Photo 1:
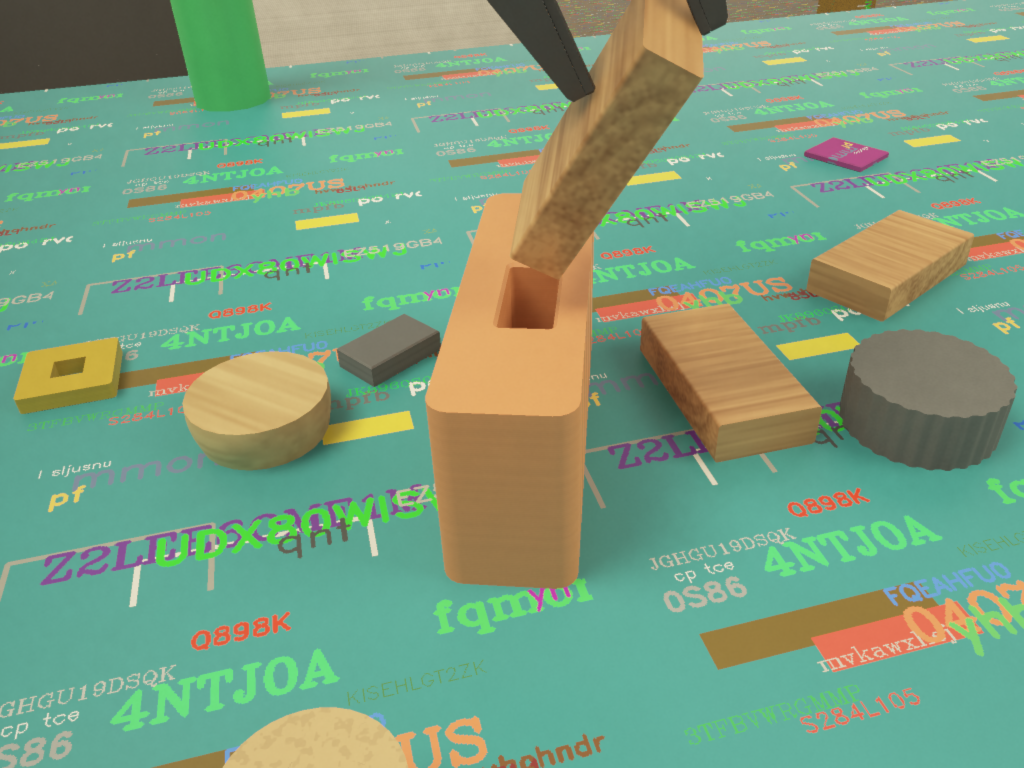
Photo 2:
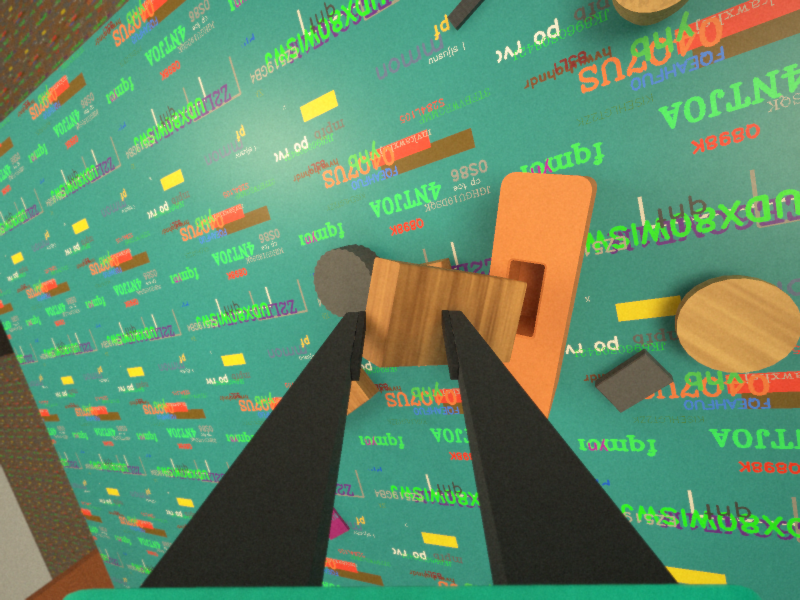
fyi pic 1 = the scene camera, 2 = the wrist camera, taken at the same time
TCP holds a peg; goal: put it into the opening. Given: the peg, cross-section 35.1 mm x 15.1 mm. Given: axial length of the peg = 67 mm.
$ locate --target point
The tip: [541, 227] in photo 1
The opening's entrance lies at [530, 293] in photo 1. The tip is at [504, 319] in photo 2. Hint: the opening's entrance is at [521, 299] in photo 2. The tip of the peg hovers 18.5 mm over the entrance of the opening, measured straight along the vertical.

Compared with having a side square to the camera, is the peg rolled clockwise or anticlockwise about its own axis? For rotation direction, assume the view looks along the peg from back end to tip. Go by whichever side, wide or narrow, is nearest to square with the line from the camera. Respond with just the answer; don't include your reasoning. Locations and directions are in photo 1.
anticlockwise
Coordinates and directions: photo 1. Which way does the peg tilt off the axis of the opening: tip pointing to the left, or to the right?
left
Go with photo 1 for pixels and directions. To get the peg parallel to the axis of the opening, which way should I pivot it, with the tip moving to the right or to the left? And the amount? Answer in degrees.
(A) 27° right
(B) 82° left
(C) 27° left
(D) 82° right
A
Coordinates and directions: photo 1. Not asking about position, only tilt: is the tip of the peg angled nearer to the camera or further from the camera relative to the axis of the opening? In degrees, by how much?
further, 16°
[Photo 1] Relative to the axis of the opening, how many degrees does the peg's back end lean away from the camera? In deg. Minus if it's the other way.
-16
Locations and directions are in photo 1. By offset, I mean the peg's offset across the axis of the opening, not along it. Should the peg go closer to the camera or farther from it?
Closer
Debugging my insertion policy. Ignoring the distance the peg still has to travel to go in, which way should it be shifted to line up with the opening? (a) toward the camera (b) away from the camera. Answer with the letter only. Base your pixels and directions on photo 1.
a
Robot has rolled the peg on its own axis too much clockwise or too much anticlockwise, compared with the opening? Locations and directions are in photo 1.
anticlockwise
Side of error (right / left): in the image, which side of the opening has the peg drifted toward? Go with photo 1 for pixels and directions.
Right
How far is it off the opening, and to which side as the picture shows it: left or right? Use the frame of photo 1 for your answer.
3.6 mm to the right
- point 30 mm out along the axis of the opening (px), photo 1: [527, 195]
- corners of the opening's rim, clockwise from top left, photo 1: [509, 264], [560, 265], [552, 327], [495, 325]
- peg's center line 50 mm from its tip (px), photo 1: [635, 83]
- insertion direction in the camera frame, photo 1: [0.03, 0.82, 0.58]
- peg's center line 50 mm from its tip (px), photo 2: [416, 313]
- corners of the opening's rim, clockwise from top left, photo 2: [510, 260], [545, 265], [532, 338], [500, 331]
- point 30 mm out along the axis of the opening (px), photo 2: [507, 318]
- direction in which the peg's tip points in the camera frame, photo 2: [0.79, 0.07, 0.61]
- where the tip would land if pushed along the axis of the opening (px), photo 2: [513, 307]
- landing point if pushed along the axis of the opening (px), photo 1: [542, 286]
